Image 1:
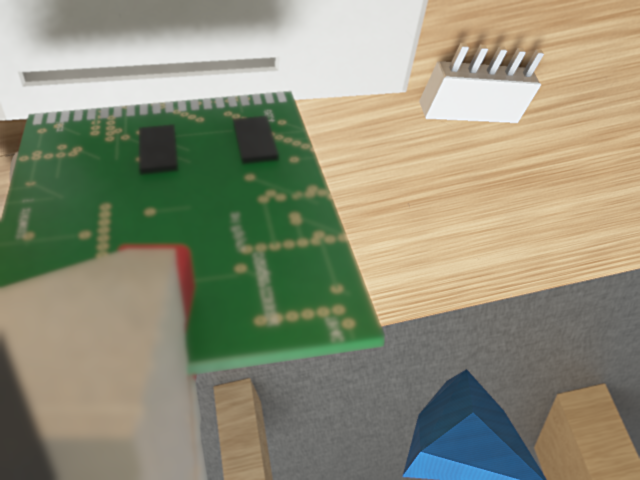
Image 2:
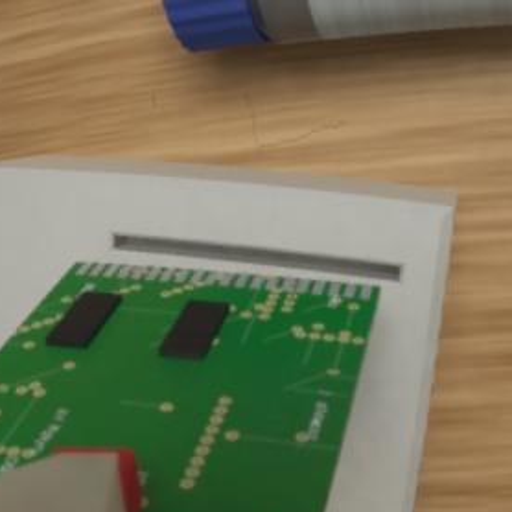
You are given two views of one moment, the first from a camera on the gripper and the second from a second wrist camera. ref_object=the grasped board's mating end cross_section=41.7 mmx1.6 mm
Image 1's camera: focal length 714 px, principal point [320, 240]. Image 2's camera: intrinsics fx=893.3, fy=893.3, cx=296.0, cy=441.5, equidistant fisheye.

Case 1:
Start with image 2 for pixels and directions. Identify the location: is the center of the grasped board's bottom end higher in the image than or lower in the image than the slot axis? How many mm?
Lower, 1.1 mm
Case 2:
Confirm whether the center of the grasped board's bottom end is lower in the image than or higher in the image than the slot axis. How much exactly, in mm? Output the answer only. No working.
Lower, 1.1 mm
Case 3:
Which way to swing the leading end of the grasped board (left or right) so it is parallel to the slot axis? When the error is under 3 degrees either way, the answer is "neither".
neither
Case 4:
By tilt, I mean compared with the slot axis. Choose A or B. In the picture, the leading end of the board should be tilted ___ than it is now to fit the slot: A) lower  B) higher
A
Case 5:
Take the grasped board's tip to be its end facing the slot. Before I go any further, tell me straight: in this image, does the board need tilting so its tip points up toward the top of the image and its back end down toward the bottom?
No
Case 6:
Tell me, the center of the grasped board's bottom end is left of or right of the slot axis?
Left
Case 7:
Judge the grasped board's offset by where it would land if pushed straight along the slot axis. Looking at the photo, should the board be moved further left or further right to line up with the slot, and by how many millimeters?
Further right, 1.3 mm
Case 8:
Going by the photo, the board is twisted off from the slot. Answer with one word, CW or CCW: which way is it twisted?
CCW
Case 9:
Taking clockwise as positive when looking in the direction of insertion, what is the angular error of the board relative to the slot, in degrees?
-2°
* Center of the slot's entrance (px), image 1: [153, 71]
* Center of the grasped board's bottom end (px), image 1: [164, 105]
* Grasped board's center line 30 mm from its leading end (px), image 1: [170, 210]
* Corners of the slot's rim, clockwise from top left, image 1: [21, 73], [276, 58], [275, 68], [25, 84]
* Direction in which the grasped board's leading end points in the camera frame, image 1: [-0.20, -0.60, 0.78]
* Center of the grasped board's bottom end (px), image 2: [222, 276]
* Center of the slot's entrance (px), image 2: [250, 256]
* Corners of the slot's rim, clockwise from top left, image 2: [112, 235], [400, 267], [398, 282], [111, 250]
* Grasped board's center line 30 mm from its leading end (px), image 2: [147, 406]
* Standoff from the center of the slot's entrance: 10.0 mm
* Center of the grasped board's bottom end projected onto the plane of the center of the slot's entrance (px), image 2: [241, 264]
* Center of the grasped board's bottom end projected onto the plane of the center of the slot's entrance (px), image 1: [160, 65]
